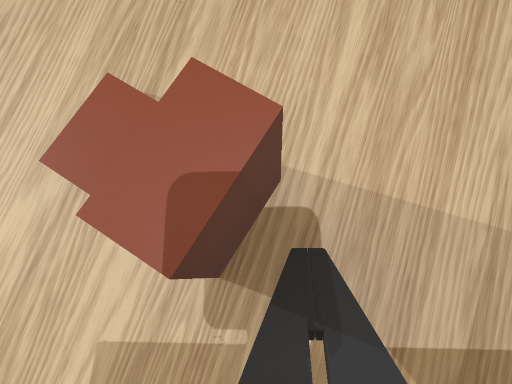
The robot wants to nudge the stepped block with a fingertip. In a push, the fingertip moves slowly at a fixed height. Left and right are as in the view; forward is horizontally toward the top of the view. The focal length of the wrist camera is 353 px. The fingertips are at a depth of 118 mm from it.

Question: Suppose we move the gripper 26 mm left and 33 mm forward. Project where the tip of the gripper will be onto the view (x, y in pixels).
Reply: (231, 158)

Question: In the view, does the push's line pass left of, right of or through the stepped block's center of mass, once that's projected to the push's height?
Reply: Right of it

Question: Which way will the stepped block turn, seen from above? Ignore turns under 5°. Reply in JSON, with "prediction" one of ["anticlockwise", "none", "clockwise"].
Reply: {"prediction": "anticlockwise"}
